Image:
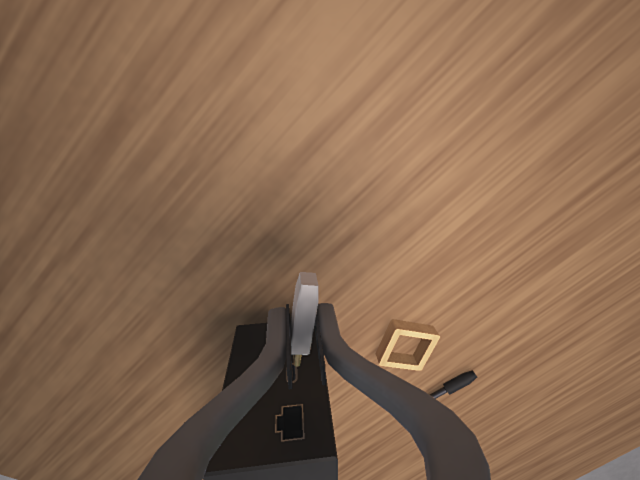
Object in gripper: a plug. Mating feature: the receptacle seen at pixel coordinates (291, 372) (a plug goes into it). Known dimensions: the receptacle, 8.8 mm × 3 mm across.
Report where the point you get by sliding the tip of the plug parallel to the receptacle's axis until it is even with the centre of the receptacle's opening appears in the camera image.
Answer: (299, 388)

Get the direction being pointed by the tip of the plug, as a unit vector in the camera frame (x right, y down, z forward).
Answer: [-0.15, 0.92, 0.35]

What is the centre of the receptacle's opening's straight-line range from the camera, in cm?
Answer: 14.2 cm

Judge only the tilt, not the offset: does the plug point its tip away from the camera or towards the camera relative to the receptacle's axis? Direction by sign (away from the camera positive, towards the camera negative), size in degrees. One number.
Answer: -3

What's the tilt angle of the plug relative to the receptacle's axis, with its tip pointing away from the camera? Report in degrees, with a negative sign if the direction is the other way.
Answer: -3

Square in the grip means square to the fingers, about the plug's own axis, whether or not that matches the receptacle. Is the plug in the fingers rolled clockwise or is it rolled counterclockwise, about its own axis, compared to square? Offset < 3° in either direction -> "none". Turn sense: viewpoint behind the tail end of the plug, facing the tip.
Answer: none

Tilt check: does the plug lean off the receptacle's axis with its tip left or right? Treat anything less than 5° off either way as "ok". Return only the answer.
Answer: left

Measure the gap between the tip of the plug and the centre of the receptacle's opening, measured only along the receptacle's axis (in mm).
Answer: 17

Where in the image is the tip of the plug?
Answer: (296, 358)

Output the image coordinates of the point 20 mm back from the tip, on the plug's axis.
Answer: (303, 315)

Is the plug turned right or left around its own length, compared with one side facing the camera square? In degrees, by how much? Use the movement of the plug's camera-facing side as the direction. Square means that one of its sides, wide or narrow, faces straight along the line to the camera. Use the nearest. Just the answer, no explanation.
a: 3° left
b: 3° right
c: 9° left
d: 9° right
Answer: d

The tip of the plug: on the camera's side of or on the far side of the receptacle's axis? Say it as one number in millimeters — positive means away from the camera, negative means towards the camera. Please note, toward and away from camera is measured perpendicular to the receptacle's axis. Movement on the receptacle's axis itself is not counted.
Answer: -8

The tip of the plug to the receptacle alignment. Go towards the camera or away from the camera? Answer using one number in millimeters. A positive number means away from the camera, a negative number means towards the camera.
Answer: 8
